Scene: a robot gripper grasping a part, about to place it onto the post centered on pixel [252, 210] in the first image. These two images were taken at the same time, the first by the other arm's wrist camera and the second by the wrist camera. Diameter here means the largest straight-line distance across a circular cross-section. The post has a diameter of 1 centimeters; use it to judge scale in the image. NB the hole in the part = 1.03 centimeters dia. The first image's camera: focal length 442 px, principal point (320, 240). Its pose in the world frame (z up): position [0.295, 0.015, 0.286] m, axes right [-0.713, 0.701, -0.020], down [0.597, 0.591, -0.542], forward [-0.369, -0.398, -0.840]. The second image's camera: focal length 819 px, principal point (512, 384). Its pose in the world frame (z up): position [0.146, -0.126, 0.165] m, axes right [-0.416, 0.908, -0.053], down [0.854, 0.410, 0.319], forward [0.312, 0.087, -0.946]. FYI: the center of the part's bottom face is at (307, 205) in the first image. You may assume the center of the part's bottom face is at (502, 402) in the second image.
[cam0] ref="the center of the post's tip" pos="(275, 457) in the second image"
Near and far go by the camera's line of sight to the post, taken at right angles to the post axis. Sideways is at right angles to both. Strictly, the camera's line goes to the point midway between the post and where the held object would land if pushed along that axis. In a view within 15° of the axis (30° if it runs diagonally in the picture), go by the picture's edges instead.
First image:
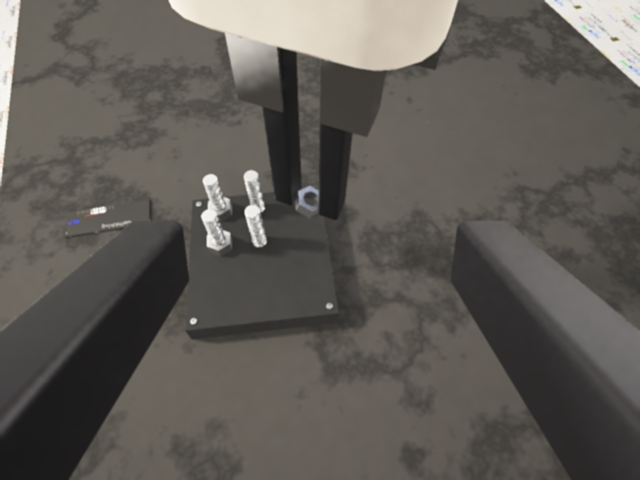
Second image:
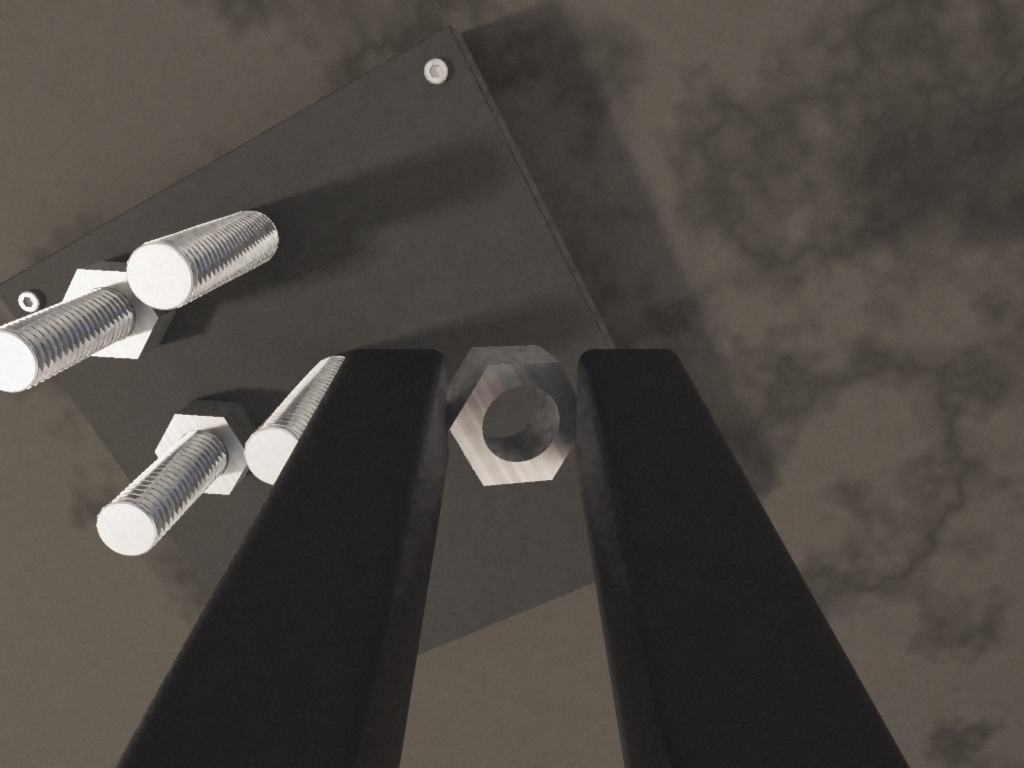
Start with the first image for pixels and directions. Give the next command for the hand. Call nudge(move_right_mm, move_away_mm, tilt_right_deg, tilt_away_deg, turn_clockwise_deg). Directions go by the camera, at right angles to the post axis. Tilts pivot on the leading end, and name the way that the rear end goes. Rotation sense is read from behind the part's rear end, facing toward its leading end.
nudge(-35.8, 7.6, -17, 11, 0)
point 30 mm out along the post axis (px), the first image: (244, 180)
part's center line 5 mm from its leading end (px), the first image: (309, 201)
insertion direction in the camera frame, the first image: [0.02, 0.54, 0.84]
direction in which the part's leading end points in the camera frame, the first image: [-0.31, 0.41, 0.86]
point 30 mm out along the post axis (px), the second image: (190, 562)
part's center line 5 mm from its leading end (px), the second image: (513, 415)
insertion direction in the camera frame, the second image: [0.05, -0.32, 0.95]
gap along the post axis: 7 mm
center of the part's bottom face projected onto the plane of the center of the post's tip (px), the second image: (505, 386)
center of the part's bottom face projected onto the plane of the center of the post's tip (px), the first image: (307, 211)
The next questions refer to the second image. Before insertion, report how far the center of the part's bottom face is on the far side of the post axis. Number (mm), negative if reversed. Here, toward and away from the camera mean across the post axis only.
-27
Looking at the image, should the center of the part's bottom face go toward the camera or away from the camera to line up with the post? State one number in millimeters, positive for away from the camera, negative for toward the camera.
27
